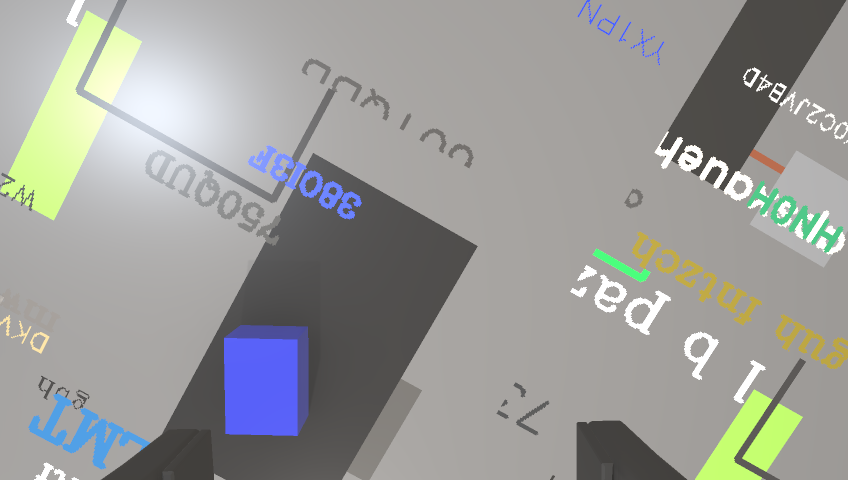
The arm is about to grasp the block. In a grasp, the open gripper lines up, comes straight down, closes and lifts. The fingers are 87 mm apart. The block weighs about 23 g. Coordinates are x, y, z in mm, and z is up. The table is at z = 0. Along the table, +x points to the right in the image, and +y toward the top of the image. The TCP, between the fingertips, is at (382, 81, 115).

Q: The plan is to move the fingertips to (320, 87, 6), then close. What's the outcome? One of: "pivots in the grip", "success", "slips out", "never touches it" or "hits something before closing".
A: success
